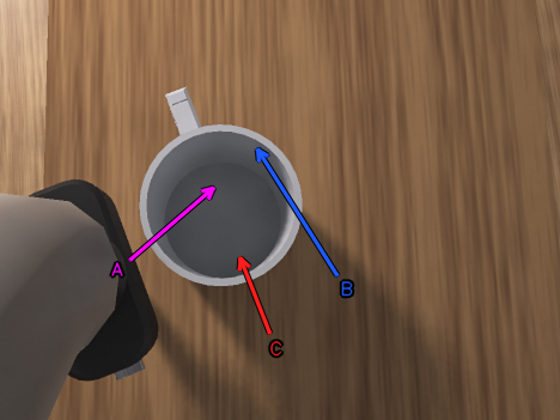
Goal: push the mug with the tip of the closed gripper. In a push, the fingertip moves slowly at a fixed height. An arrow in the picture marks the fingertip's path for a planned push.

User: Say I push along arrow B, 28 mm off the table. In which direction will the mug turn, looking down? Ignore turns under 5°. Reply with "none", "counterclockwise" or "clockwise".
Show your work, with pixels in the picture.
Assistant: The push goes from (336, 275) to (257, 149).
In the picture, it goes mostly up.
The center of mass is at (218, 205).
The push's line passes right of the center of mass.
Pushing up, right of the center of mass, turns it counterclockwise.
Answer: counterclockwise
